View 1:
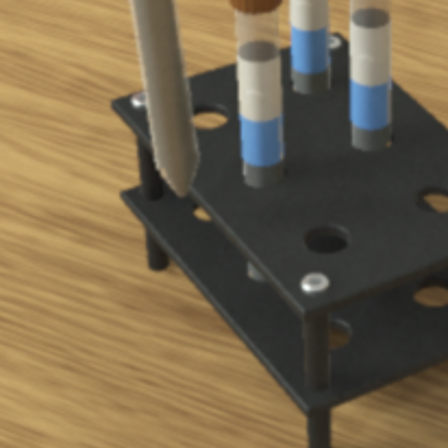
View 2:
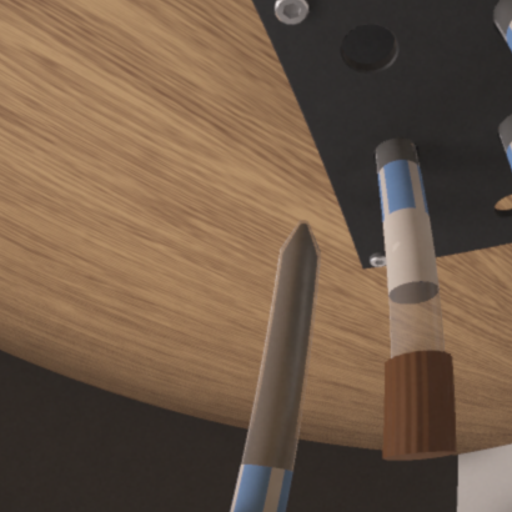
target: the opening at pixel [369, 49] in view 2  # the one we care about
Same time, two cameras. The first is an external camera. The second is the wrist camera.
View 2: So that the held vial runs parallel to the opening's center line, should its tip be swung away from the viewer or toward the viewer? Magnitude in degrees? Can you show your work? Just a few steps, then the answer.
Tip at x=303, y=222
50 mm back along its center line: x=266, y=471
If it were straight, that would be at x=284, y=473
The difference has a component of 0.8 px toward the viewer
At about 0.74 px/mm, that's 0.8 / 0.74 = 1.1 mm
Its tail end leans asin(1.1 / 50) = 1° that way, so its tip points away from the viewer
Final answer: Toward, 1°
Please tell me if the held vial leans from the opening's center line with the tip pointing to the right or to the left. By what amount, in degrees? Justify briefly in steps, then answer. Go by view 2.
Tip at x=303, y=222
50 mm back along its center line: x=266, y=471
If it were straight, that would be at x=284, y=473
The difference has a component of 17.8 px to the left
At about 6.23 px/mm, that's 17.8 / 6.23 = 2.9 mm
Its tail end leans asin(2.9 / 50) = 3° that way, so its tip points to the right
Final answer: Right, 3°
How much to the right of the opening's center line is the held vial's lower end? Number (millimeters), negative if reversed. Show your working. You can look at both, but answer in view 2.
Tip at x=303, y=222, opening at x=369, y=49
Gap along the axis ≈ 7.3 mm
Pushed straight in, it lands at x=304, y=195
Its miss has a component of 73.6 px to the left
Scale that way ≈ 5.26 px/mm
Offset = 73.6 / 5.26 = 14.0 mm
Final answer: -14.0
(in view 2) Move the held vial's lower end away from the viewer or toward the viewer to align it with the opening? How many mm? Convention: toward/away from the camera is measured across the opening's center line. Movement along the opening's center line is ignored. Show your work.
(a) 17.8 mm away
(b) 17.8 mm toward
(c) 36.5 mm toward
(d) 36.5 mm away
View 2: tip at x=303, y=222, opening at x=369, y=49
View 1: tip at x=183, y=193, opening at x=207, y=115
Let g be the gap along the axis, d the offset away from view 2's camera, and s the offset to the right in view 2
s ≈ -14.0 mm
In view 2 it looks 31.9 mm out along the axis: 0.57 g + 0.81 d + 0.14 s = 31.9
In view 1 it looks -15.1 mm out along the axis: 0.84 g - 0.54 d + 0.12 s = -15.1
Solving: g = 7.5 mm, d = 36.5 mm
Final answer: c
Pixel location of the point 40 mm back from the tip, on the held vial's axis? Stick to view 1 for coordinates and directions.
x=155, y=17
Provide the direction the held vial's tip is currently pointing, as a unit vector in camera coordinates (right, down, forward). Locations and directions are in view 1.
[0.01, 0.82, 0.57]
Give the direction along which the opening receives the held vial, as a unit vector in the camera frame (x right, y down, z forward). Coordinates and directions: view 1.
[-0.06, 0.82, 0.57]
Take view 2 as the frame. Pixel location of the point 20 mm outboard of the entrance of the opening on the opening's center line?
x=387, y=137
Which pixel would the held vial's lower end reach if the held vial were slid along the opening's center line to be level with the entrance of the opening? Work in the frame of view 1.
x=185, y=223
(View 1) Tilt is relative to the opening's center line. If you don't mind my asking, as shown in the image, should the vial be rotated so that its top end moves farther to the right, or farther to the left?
Its top end should move 3° farther to the right.
